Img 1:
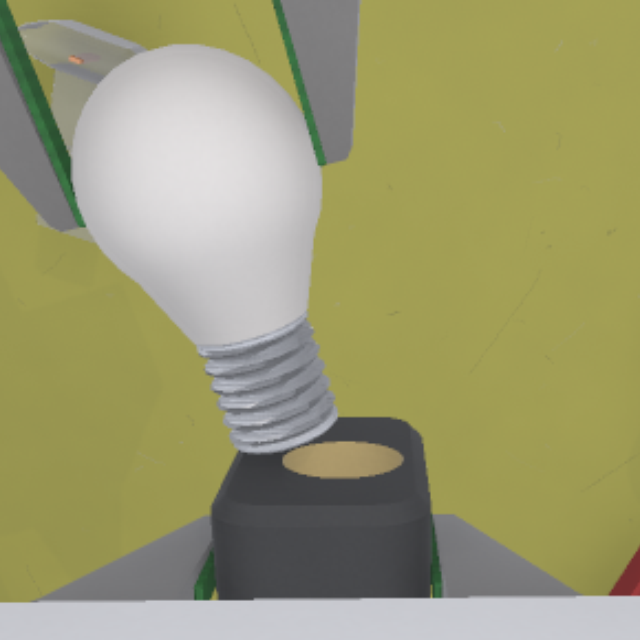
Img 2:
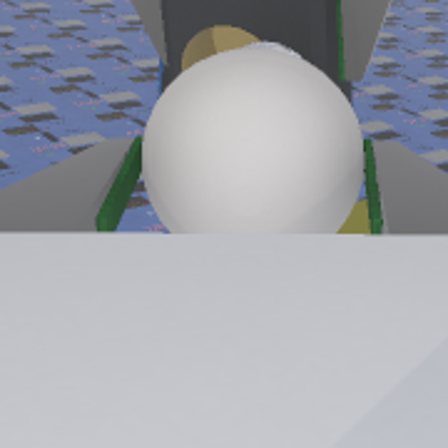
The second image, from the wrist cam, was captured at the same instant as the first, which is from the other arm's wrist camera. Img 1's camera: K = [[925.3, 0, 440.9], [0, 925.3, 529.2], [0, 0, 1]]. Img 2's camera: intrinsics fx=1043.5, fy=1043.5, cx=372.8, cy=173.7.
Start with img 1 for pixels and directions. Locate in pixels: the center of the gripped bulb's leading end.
x=286, y=429
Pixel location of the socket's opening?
x=343, y=458
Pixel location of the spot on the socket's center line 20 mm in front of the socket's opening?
x=340, y=326
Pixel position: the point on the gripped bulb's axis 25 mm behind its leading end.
x=230, y=266
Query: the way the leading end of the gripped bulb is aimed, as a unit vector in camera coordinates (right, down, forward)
[0.22, 0.84, 0.50]
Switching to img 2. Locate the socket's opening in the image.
x=230, y=74
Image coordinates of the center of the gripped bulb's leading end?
x=266, y=86
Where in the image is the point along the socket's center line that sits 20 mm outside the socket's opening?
x=191, y=121
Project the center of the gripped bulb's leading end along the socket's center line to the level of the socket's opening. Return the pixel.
x=274, y=75
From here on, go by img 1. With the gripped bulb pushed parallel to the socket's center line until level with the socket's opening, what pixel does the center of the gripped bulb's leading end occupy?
x=288, y=459
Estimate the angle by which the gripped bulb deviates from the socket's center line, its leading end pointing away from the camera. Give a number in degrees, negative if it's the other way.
6.7
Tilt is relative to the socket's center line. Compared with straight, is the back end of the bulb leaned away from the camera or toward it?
Toward the camera
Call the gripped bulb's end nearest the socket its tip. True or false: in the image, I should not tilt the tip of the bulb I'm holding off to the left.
False
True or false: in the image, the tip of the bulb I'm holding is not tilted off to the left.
True
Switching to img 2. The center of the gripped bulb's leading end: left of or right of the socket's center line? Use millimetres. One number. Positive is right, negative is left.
8.3
